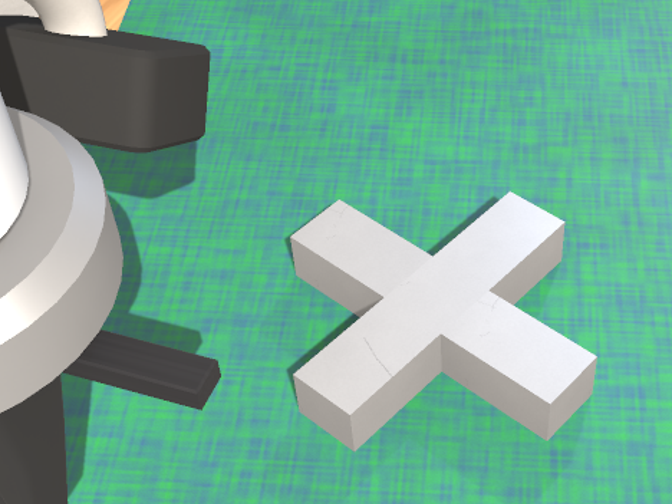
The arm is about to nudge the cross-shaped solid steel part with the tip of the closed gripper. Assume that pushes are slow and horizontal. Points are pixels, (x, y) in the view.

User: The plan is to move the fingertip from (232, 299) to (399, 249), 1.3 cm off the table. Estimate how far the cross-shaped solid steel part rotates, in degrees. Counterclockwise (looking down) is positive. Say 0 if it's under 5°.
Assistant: -27

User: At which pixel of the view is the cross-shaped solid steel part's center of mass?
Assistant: (437, 313)

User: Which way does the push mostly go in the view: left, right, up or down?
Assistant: right
